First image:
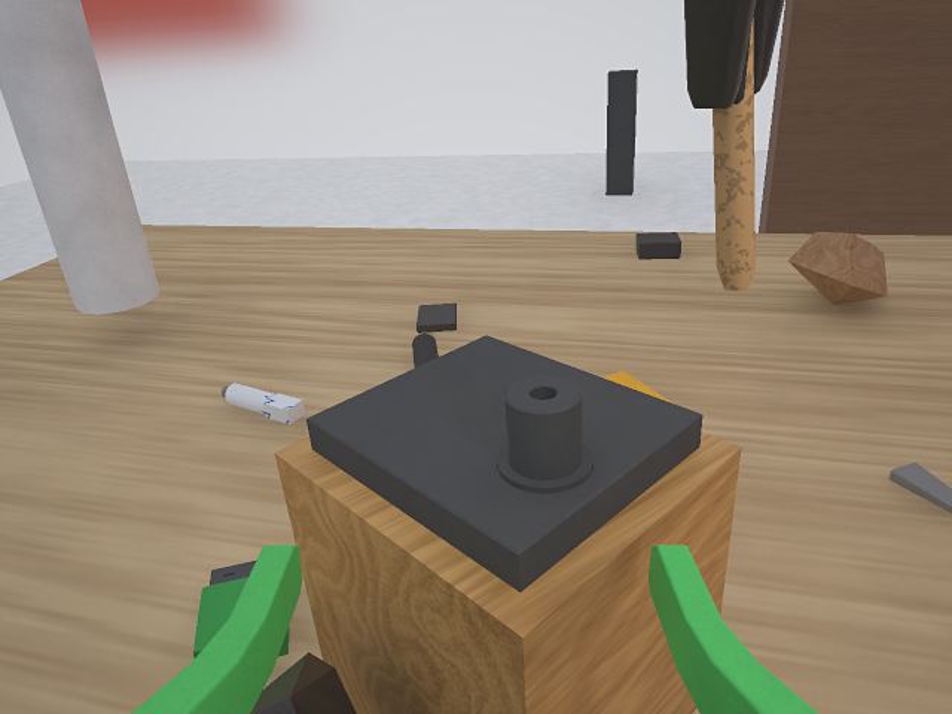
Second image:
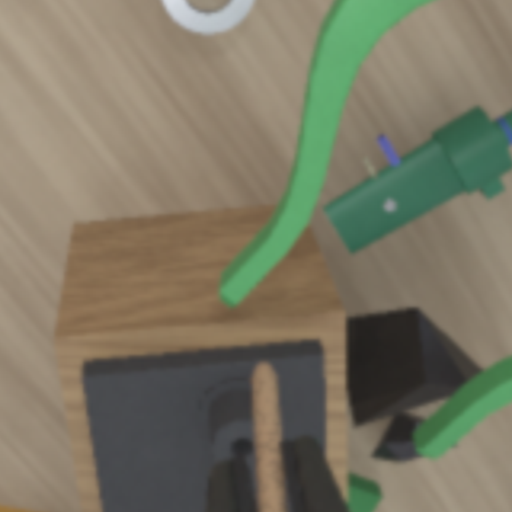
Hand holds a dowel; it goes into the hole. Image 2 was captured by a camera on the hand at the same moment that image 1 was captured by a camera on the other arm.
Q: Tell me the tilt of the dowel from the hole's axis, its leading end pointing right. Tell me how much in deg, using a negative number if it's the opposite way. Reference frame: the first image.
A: 5.3
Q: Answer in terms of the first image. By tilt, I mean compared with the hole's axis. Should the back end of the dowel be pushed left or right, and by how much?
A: Right, 5.3°
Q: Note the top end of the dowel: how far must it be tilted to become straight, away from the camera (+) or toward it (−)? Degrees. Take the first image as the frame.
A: -8.3°
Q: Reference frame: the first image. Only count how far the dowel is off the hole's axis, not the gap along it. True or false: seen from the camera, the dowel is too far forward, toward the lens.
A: True
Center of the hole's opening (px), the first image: (543, 392)
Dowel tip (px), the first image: (736, 288)
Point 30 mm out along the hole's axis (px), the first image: (538, 217)
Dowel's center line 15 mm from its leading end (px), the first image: (733, 155)
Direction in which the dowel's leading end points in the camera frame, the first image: [0.13, 0.95, 0.29]
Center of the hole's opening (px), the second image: (242, 447)
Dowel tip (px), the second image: (263, 369)
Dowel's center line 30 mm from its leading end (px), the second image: (271, 494)
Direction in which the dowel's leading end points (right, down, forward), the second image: [0.04, -0.58, 0.81]
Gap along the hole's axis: 27.2 mm
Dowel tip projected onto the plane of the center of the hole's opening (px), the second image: (249, 301)
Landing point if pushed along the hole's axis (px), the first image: (715, 479)
